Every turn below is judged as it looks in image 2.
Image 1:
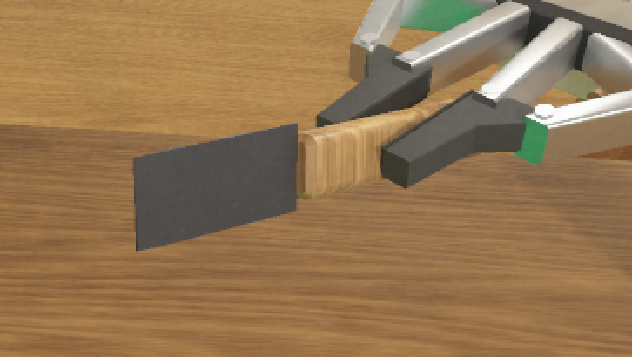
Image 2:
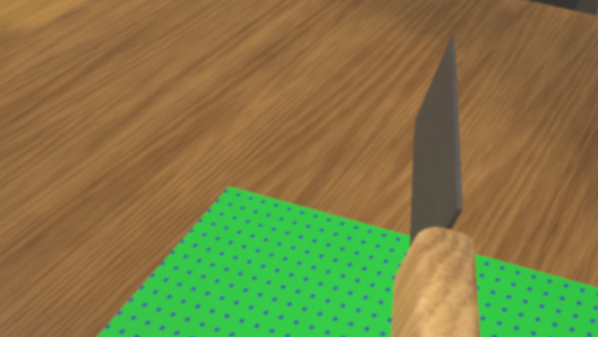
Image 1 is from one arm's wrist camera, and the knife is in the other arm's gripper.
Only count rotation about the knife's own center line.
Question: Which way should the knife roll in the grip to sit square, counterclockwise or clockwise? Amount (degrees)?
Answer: 21 deg counterclockwise

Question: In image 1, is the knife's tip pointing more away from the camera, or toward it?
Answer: Toward
